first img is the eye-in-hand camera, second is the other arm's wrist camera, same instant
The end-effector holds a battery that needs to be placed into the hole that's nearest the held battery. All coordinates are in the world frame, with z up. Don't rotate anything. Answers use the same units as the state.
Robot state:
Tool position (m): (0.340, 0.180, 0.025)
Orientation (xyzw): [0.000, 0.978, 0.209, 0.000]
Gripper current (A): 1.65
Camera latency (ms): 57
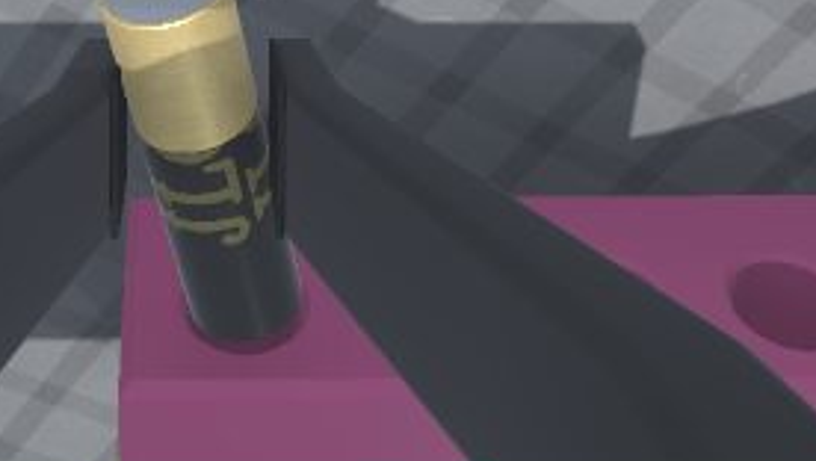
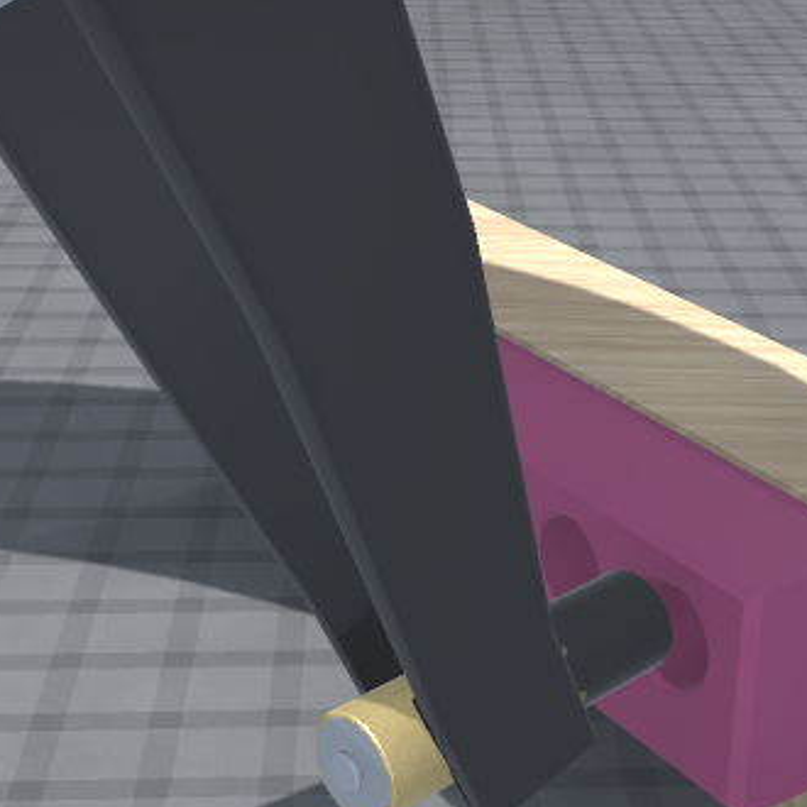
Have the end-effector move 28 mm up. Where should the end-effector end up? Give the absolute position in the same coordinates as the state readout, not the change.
(0.340, 0.180, 0.053)
